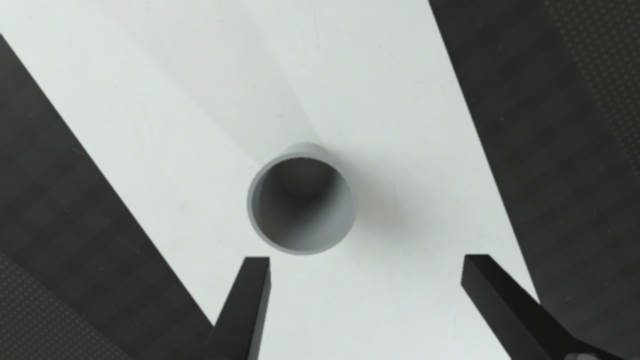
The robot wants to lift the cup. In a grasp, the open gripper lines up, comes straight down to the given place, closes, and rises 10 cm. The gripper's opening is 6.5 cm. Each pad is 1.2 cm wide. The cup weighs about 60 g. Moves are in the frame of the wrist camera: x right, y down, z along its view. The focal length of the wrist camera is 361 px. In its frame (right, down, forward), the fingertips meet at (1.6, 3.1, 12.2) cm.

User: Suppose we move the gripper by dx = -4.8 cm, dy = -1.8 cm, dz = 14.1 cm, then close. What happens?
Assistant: It's held firmly, and lifts cleanly.

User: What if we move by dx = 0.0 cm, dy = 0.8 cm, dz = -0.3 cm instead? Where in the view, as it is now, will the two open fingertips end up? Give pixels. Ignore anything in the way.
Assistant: (269, 297) and (465, 294)

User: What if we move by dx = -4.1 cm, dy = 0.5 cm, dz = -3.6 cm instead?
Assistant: (77, 332) and (351, 328)
